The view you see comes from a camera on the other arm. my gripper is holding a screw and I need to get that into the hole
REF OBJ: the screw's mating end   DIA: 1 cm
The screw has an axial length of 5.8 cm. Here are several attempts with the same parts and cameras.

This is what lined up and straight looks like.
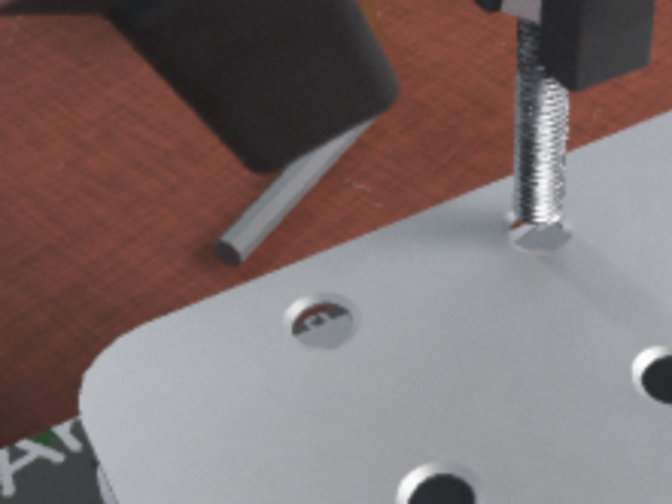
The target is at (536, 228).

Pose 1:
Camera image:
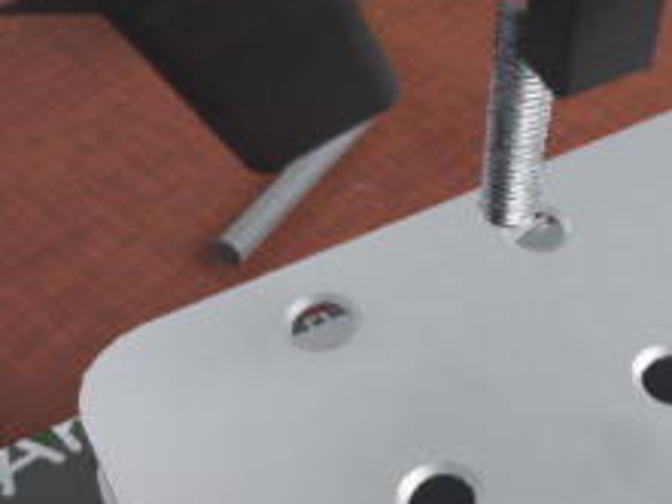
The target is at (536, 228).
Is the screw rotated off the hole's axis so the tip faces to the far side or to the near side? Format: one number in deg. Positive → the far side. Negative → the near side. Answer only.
5
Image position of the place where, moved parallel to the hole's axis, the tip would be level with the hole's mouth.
(505, 321)

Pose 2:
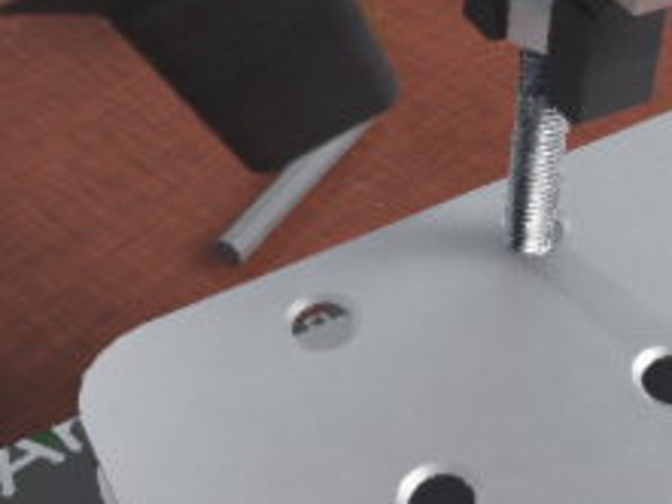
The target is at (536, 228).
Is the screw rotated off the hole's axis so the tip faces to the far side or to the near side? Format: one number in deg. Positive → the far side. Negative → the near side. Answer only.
-1
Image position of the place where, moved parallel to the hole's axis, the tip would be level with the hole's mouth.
(527, 241)

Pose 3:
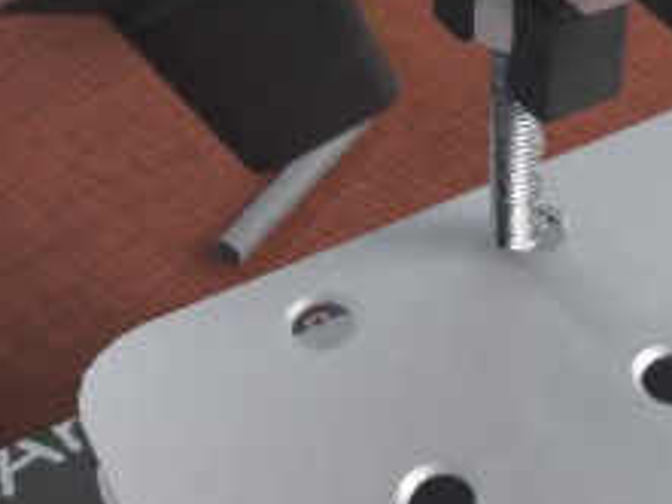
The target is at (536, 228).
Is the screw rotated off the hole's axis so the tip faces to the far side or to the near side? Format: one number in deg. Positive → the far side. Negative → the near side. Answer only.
0
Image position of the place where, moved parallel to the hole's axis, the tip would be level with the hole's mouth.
(513, 236)

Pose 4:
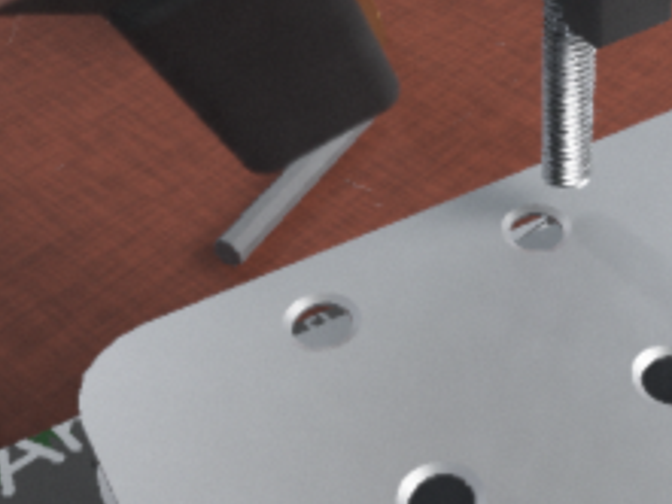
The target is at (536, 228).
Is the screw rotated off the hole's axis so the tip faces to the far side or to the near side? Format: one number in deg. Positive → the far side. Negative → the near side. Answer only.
-2
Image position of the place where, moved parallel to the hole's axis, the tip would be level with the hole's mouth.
(564, 205)

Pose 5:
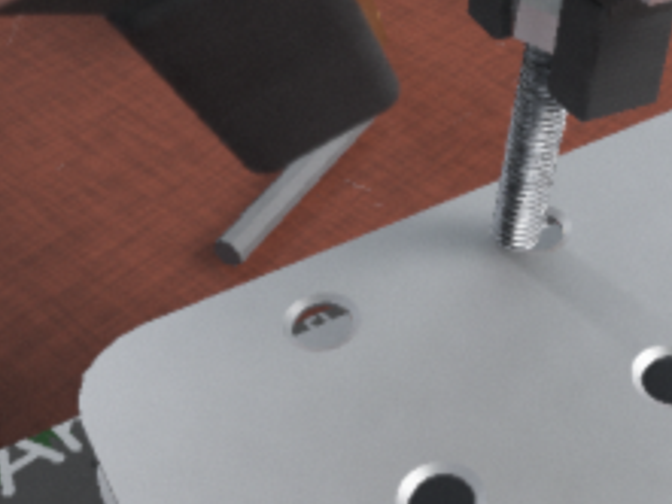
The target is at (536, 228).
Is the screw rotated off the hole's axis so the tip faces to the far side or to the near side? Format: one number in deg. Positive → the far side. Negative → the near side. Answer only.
0
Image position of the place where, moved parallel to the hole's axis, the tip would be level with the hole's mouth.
(515, 236)

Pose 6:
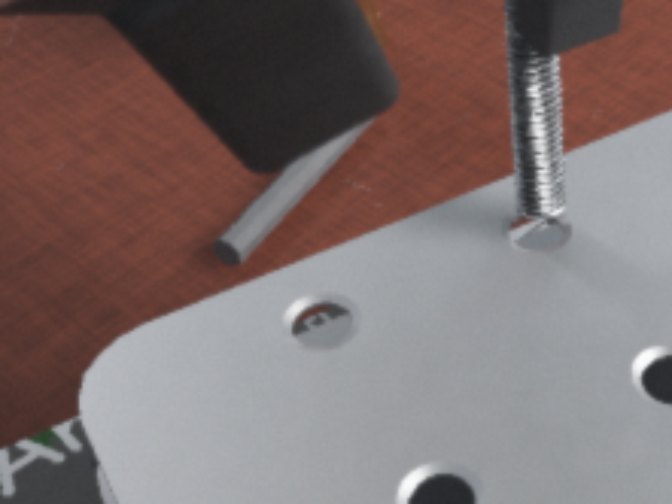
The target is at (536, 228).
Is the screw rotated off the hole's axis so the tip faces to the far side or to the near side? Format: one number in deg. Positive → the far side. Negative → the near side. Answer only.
-12
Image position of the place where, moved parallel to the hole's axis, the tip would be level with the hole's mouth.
(540, 223)
